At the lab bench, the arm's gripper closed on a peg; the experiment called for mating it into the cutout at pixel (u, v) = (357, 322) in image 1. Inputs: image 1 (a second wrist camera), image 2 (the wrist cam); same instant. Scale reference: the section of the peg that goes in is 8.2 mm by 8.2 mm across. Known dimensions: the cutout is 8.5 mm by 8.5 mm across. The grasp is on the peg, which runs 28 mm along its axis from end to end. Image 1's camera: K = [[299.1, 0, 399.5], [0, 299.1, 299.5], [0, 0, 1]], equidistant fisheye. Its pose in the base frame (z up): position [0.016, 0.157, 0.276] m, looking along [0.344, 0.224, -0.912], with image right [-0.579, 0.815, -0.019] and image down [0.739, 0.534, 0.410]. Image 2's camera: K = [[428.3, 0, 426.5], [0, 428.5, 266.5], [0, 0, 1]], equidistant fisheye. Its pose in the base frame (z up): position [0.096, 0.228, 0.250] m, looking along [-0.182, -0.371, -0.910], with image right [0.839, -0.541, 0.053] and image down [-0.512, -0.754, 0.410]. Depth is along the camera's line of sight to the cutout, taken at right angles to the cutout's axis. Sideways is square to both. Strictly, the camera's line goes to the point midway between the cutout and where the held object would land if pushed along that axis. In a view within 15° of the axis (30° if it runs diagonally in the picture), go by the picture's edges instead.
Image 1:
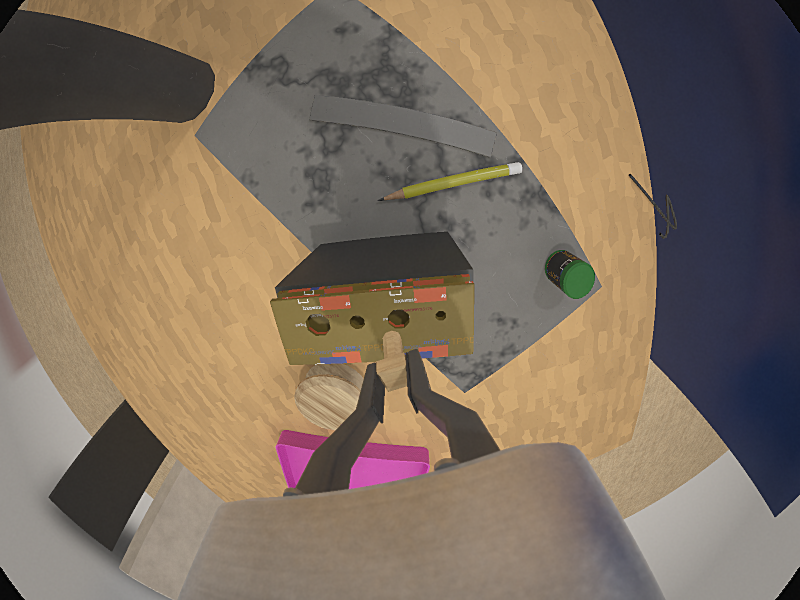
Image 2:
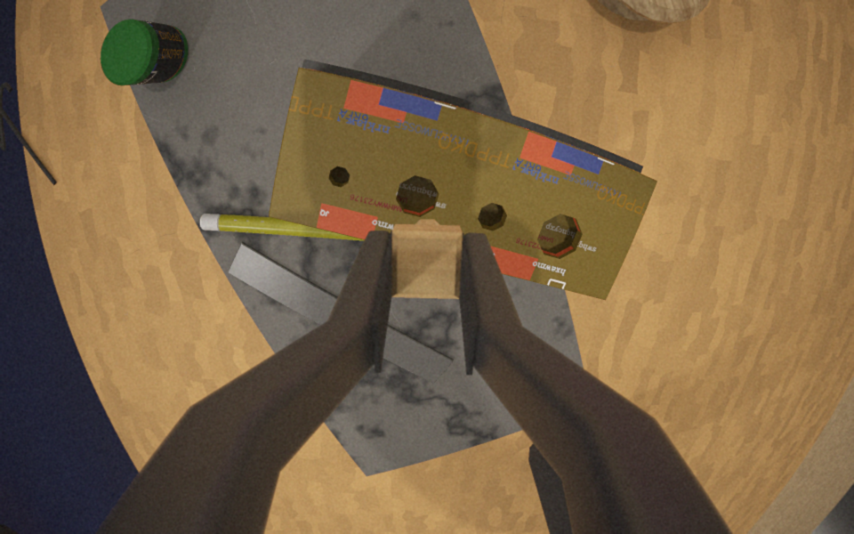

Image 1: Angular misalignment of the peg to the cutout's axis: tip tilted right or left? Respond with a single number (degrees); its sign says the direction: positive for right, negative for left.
-8

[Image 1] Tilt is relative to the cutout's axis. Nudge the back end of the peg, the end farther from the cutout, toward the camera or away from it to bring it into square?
Toward the camera

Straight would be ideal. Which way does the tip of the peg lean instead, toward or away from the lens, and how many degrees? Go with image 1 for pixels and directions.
Toward the lens, 6°

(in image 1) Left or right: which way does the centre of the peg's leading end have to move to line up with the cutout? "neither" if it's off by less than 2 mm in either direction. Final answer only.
left

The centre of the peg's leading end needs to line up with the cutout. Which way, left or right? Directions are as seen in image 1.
left

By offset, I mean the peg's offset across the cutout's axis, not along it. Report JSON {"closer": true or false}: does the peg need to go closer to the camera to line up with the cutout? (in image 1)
{"closer": false}

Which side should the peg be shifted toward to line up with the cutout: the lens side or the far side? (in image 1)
the far side
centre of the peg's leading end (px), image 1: (391, 337)
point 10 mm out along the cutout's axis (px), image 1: (354, 331)
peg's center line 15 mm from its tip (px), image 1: (394, 358)
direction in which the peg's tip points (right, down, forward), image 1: [-0.09, -0.52, 0.85]
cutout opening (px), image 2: (492, 217)
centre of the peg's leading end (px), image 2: (427, 236)
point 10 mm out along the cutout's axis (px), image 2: (499, 227)
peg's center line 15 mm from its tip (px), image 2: (426, 250)
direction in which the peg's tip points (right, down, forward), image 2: [0.01, -0.26, 0.96]
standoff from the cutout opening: 24 mm
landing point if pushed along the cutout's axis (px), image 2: (422, 207)
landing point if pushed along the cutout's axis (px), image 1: (393, 314)

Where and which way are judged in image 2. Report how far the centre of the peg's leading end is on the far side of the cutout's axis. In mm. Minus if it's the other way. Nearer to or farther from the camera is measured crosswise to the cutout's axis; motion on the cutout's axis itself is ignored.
-11
